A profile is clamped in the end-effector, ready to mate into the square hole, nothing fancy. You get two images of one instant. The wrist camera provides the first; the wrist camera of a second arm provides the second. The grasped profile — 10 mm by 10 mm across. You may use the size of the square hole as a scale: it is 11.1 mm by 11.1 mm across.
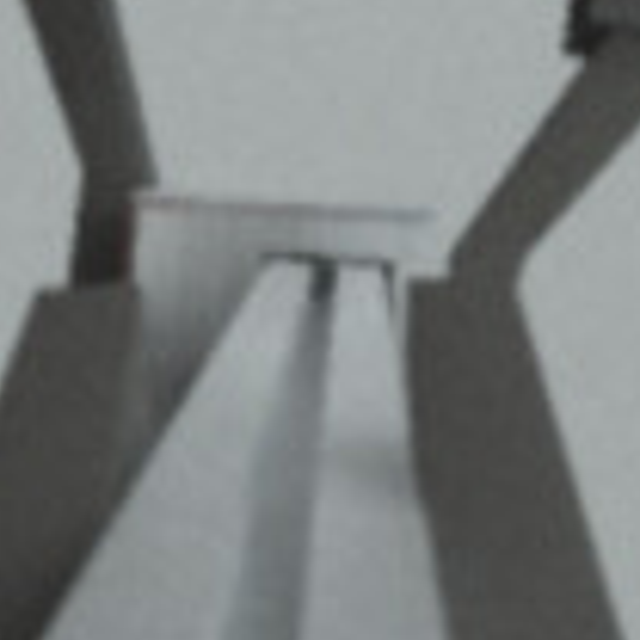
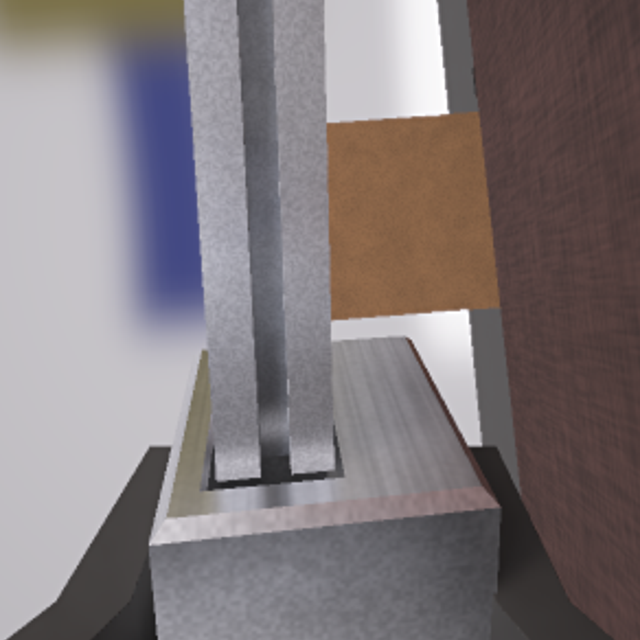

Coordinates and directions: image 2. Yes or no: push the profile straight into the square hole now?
Yes. It's lined up and straight, so slide it straight in.

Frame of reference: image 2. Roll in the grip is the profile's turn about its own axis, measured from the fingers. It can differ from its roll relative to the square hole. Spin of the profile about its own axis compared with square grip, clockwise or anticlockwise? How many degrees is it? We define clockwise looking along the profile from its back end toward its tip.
4° clockwise

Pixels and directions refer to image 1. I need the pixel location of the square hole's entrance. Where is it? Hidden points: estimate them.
(324,326)

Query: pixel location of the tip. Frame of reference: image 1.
(321,324)

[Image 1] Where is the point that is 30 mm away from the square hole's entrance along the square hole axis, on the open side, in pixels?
(317,373)

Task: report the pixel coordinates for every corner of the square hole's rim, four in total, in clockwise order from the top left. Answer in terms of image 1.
(265,256), (389,263), (384,398), (258,391)

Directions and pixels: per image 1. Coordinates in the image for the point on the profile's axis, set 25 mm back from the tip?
(316,362)

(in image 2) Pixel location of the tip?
(275,442)

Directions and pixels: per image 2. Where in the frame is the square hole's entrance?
(272,442)

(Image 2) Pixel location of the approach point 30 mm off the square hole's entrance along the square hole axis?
(257,119)

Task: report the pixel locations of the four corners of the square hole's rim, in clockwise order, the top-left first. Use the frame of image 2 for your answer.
(216,415), (326,406), (338,474), (206,487)

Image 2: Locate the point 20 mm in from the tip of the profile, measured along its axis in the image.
(265,234)

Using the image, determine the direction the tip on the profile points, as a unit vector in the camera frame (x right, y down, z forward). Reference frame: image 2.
[0.01, 0.98, 0.22]

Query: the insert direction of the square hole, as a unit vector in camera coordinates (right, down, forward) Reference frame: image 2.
[0.01, 0.98, 0.22]

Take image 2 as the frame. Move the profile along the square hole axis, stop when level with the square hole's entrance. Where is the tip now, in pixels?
(275,443)

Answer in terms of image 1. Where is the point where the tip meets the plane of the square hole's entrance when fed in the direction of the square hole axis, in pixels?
(321,324)
